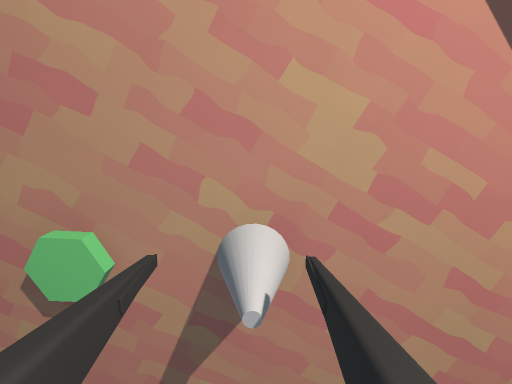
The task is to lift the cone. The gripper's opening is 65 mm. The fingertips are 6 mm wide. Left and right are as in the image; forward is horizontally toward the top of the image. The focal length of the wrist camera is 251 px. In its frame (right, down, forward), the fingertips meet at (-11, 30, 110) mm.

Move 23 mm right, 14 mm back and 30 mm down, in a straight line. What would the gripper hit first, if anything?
Nothing
